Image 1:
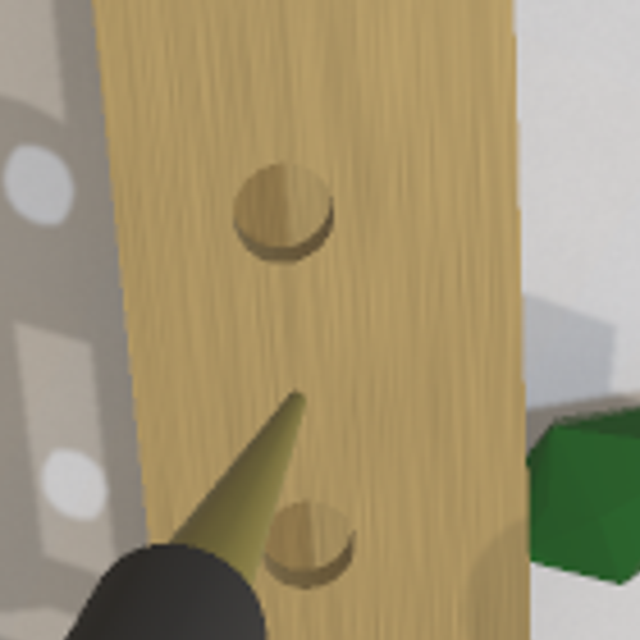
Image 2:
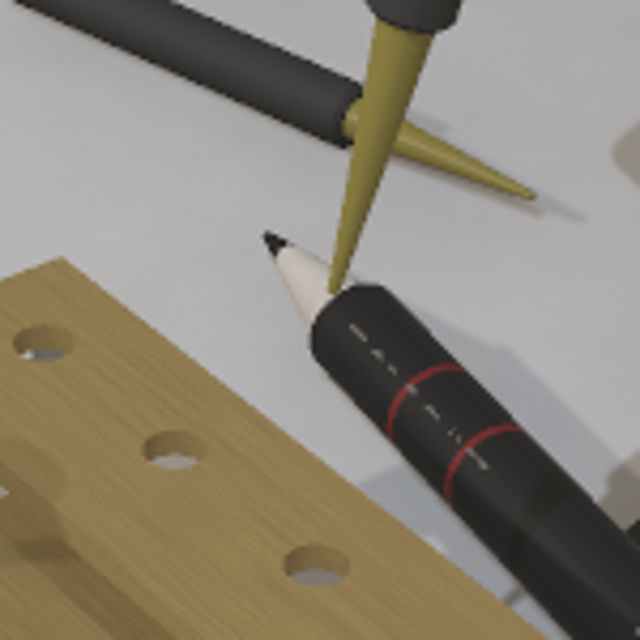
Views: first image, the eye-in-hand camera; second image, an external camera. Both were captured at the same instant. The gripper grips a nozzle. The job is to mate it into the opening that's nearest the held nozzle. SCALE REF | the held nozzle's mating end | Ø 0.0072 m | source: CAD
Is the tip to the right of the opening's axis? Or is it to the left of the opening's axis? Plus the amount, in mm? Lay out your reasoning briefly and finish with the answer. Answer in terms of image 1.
Tip at (296, 401), opening at (283, 213)
Gap along the axis ≈ 38.0 mm
Pushed straight in, it lands at (269, 217)
Its miss has a component of 14.2 px left
Scale that way ≈ 12.63 px/mm
Offset = 14.2 / 12.63 = 1.1 mm
Answer: 1.1 mm left

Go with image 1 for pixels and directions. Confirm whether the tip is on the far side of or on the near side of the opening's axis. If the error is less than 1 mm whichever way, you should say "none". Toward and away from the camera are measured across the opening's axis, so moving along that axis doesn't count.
none

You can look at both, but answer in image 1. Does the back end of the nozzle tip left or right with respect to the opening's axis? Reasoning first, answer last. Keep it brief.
Tip at (296, 401)
30 mm back along its center line: (199, 584)
If it were straight, that would be at (324, 590)
The difference has a component of 121.9 px left
At about 16.38 px/mm, that's 121.9 / 16.38 = 7.4 mm
Its back end leans asin(7.4 / 30) = 14° that way, so its tip points right
Answer: left
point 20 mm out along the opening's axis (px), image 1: (297, 304)
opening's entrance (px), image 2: (316, 565)
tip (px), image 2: (333, 292)
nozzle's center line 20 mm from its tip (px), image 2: (375, 136)
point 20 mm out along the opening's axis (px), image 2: (321, 425)
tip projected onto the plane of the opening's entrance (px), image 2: (323, 561)
